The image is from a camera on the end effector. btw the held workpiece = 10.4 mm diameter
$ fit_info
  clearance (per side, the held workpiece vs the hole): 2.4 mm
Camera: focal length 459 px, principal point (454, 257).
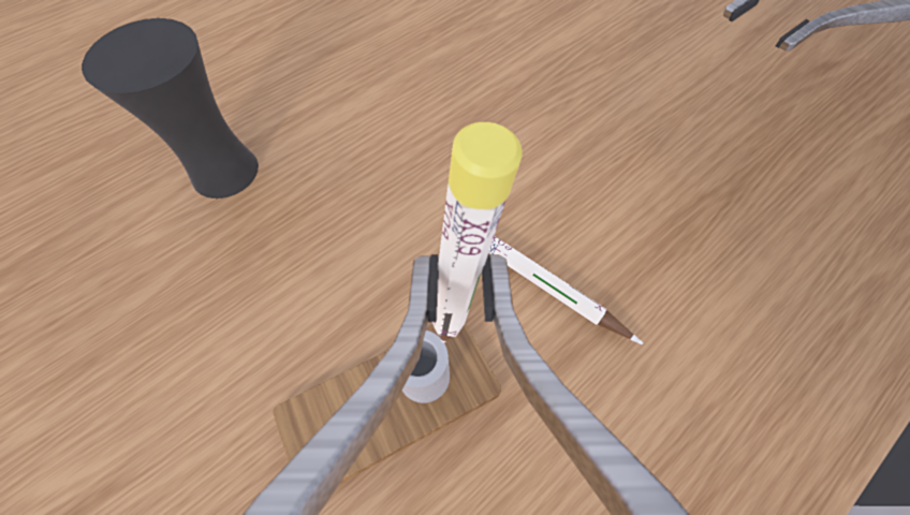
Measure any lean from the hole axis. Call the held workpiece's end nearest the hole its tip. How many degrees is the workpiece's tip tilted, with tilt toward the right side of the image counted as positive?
-5°
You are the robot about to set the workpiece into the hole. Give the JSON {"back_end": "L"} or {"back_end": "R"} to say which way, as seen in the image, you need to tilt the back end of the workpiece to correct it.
{"back_end": "L"}
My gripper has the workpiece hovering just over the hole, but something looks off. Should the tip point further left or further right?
Further right.
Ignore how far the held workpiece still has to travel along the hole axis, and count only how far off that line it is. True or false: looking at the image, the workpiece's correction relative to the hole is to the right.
False
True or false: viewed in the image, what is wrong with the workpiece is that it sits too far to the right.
True
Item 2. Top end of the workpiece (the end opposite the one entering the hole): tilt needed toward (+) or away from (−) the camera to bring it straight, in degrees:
-4°
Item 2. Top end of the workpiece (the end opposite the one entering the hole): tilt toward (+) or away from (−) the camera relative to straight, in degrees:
4°
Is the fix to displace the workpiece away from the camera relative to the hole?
Yes
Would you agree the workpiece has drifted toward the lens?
Yes
